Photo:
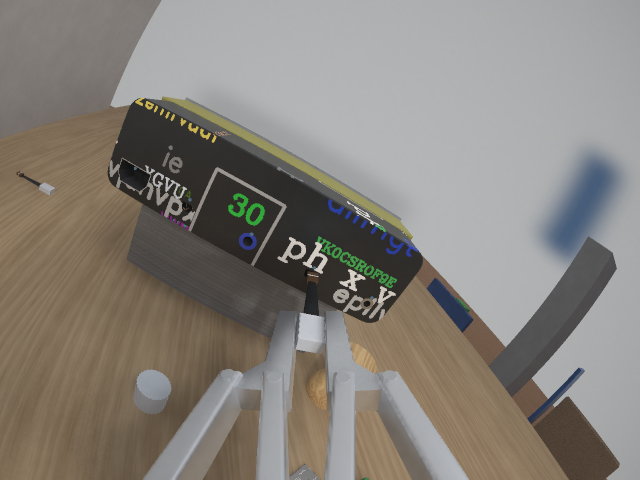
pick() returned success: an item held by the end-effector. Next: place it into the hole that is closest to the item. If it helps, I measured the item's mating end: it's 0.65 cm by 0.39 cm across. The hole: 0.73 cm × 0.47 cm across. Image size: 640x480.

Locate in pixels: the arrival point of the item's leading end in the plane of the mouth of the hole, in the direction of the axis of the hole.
(312, 274)

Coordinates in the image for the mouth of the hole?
(309, 274)

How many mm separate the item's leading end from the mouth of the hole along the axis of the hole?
0.7 mm

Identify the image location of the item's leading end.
(312, 275)

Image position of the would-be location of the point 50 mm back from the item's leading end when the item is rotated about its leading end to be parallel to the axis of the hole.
(310, 327)
